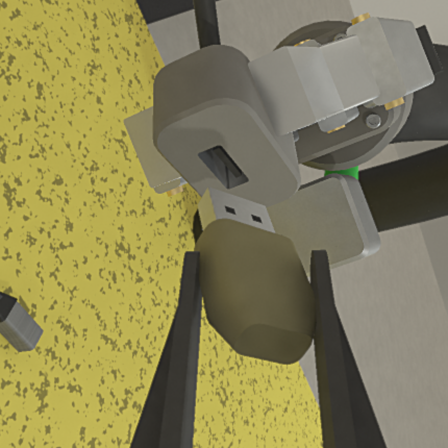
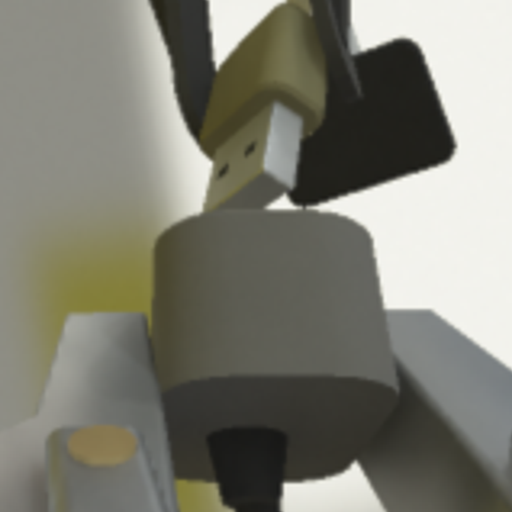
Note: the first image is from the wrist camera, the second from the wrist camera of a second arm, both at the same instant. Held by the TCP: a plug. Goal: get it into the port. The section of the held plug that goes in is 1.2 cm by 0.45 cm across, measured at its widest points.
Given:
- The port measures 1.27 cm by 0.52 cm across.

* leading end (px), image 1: (231,205)
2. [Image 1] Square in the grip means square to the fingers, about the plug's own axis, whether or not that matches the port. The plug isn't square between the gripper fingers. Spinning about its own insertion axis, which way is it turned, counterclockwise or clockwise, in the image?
clockwise
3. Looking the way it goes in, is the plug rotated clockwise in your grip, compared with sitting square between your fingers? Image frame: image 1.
Yes
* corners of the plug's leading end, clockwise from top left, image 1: (208,185), (265,205), (254,223), (196,205)
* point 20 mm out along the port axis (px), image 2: (224,135)
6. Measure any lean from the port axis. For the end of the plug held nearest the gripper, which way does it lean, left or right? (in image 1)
right
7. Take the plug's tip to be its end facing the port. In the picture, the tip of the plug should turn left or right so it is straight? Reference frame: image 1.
right
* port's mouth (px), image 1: (224,167)
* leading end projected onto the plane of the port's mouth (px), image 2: (253,298)
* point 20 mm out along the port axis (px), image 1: (231,252)
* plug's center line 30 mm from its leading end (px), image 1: (268,327)
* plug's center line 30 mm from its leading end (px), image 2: (274,47)
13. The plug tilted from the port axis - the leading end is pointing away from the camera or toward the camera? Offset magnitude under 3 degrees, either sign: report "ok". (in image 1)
away
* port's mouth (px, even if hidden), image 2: (235,288)
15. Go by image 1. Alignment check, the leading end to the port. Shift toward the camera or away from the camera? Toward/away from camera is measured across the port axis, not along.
away
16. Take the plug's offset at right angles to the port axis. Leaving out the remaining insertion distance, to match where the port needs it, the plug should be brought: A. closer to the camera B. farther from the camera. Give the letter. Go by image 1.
B
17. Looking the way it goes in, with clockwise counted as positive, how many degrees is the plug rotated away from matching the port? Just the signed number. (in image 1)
-32
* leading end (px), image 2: (245,204)
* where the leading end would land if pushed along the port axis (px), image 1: (227,156)
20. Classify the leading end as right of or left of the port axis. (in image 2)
right
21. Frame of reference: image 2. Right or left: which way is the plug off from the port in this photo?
It's off to the right.
